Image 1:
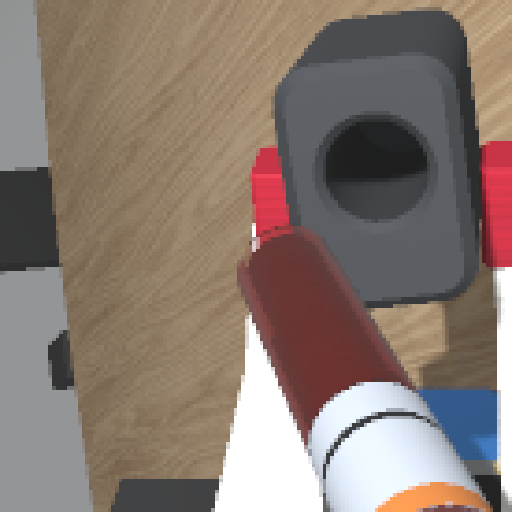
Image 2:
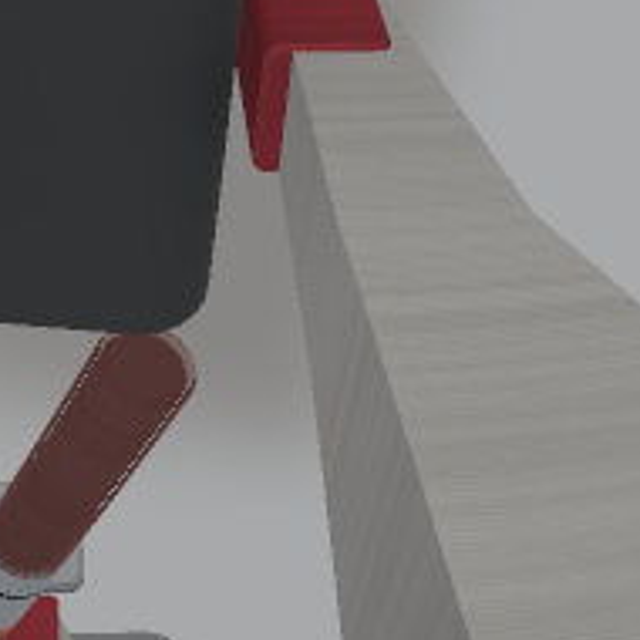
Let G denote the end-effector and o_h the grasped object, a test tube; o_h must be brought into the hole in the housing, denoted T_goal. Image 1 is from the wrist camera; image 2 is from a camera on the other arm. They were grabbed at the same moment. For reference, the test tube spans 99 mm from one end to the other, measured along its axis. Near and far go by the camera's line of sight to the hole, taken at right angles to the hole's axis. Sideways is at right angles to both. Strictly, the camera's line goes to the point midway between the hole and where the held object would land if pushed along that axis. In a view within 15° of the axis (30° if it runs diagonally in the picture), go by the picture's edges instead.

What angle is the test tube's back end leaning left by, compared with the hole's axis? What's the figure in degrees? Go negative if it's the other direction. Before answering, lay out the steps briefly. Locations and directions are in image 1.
Tip at (285, 269)
50 mm back along its center line: (375, 445)
If it were straight, that would be at (210, 437)
The difference has a component of 156.9 px right
At about 10.73 px/mm, that's 156.9 / 10.73 = 14.6 mm
Its back end leans asin(14.6 / 50) = 17° that way, so its tip points left
Answer: -17
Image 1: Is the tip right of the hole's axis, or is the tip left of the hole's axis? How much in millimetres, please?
6.2 mm left
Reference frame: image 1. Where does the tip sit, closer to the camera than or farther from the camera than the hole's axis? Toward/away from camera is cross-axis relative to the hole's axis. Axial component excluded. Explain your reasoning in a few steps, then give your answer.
Image 1: tip at (285, 269), hole at (375, 173)
Image 2: tip at (148, 362), hole at (72, 162)
Let g be the gap along the axis, d the offset away from image 1's camera, and s the offset to the right in image 1
s ≈ -6.2 mm
In image 1 it looks 14.9 mm out along the axis: 0.26 g + 0.96 d + 0.05 s = 14.9
In image 2 it looks 23.2 mm out along the axis: 0.64 g + 0.7 d + 0.31 s = 23.2
Solving: g = 31.2 mm, d = 7.4 mm
Answer: farther
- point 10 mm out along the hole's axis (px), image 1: (369, 191)
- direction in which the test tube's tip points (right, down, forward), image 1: [-0.32, -0.33, 0.89]
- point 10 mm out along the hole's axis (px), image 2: (72, 223)
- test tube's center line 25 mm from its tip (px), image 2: (80, 463)
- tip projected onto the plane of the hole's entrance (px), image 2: (161, 193)
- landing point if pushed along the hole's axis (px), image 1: (316, 201)
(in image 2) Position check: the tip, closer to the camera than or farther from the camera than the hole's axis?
closer
